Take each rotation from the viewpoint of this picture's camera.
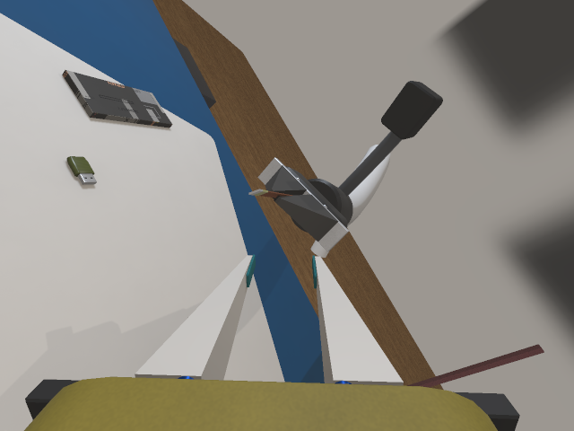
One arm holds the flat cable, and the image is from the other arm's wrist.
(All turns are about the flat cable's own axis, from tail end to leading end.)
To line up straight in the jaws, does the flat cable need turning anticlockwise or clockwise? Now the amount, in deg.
anticlockwise, 30 degrees
